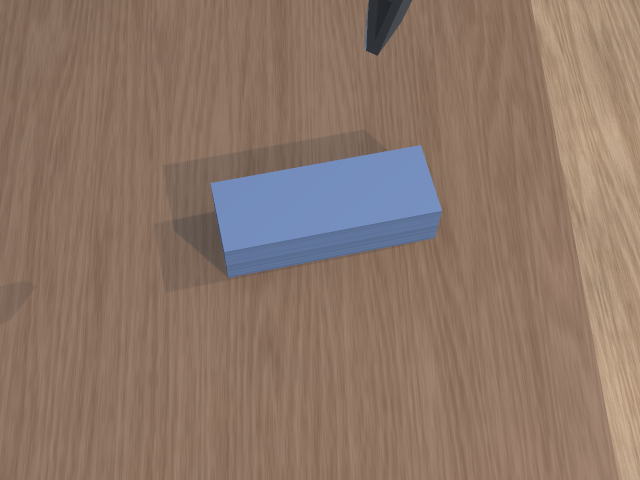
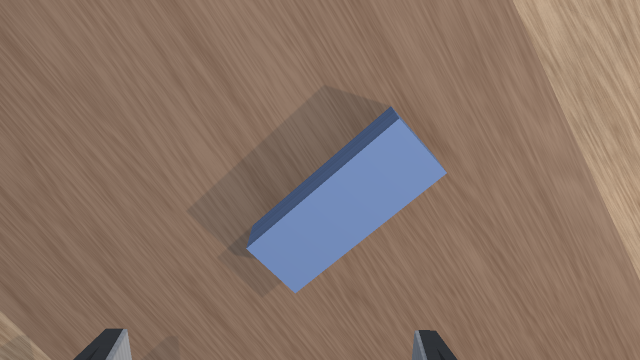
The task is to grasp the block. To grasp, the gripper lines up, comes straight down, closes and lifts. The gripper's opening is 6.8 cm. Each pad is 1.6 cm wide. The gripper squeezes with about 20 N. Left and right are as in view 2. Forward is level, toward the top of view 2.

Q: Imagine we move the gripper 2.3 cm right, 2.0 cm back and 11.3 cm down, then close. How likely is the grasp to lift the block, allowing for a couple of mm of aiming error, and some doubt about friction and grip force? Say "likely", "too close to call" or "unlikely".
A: unlikely

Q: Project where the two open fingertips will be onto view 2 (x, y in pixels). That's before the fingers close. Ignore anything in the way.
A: (271, 224) and (414, 225)

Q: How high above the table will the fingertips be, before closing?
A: 1.4 cm

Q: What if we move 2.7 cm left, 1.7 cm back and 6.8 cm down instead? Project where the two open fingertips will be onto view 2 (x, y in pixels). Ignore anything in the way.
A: (131, 269) and (307, 270)

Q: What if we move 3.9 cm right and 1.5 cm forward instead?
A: (293, 300) and (585, 302)
